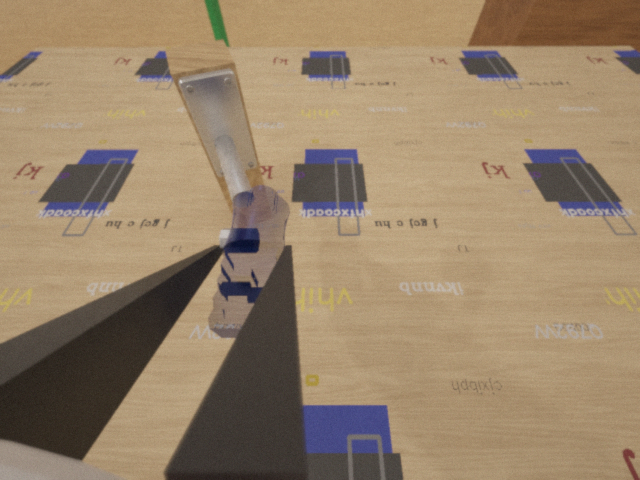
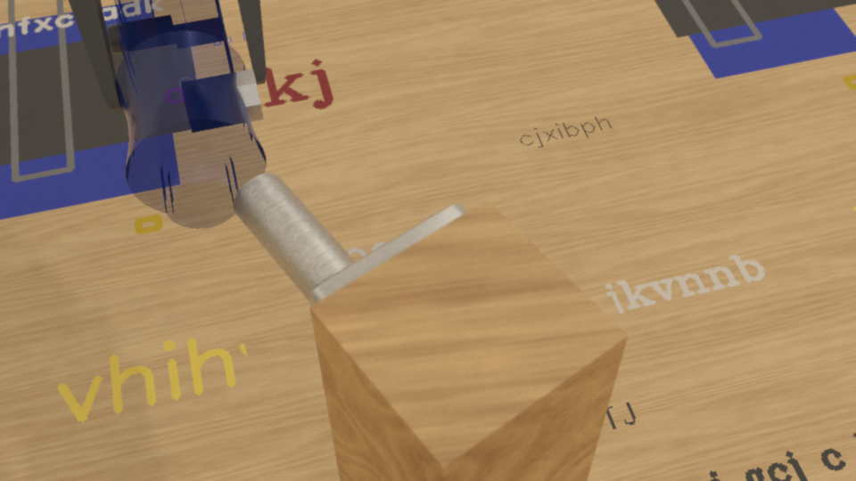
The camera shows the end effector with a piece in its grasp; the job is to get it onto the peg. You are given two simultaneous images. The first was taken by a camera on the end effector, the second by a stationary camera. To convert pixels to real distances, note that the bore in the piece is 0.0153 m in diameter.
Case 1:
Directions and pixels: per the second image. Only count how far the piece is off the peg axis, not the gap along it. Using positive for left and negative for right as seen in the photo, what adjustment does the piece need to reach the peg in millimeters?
-12.1 mm

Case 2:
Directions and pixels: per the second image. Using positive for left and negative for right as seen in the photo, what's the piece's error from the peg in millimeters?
+12.1 mm
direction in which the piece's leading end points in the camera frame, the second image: [0.26, 0.76, -0.60]
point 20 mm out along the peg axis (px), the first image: (251, 222)
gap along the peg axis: 3.6 mm
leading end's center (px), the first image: (264, 194)

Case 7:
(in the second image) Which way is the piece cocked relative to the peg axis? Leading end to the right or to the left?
left

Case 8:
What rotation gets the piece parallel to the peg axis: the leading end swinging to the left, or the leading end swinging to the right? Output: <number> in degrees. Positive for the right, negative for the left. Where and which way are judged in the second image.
21.4

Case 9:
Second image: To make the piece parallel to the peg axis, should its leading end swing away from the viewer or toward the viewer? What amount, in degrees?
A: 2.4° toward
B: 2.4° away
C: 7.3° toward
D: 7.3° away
D

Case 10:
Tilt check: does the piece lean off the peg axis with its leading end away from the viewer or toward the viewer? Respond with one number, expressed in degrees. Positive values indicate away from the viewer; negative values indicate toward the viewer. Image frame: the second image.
-7.3

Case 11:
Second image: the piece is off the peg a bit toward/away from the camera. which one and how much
toward, 6.5 mm

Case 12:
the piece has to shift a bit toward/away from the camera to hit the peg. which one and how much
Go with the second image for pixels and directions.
away, 6.5 mm
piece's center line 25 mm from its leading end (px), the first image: (259, 225)
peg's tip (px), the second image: (258, 195)
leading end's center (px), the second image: (203, 205)
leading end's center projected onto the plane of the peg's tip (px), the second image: (210, 214)
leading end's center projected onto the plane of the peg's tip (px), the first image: (262, 191)
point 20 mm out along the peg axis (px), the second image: (218, 150)
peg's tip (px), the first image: (243, 199)

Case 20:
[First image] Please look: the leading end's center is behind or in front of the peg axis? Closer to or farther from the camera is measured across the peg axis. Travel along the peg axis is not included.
in front

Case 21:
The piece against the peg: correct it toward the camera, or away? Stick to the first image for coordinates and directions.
away

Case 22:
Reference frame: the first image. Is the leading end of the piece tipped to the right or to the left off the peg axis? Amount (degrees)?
22.5° right

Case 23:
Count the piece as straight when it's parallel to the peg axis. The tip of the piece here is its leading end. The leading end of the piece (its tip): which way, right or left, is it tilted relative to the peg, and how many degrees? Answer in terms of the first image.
Right, 22.5°
